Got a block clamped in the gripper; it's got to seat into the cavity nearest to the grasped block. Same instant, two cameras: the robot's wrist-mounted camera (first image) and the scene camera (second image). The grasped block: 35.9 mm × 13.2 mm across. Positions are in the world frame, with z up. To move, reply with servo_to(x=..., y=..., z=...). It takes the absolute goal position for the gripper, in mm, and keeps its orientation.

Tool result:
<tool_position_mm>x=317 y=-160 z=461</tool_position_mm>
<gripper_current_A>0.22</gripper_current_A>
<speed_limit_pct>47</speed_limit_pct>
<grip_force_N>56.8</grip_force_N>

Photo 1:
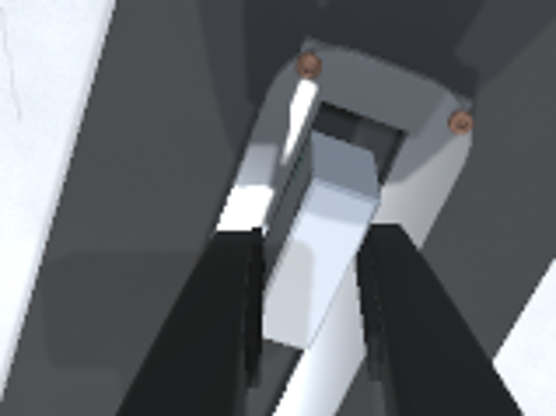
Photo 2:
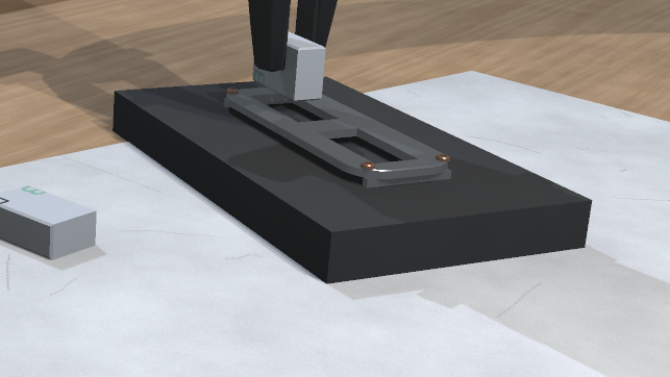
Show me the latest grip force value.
56.8 N
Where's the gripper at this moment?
x=317 y=-160 z=461
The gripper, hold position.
servo_to(x=317, y=-160, z=461)
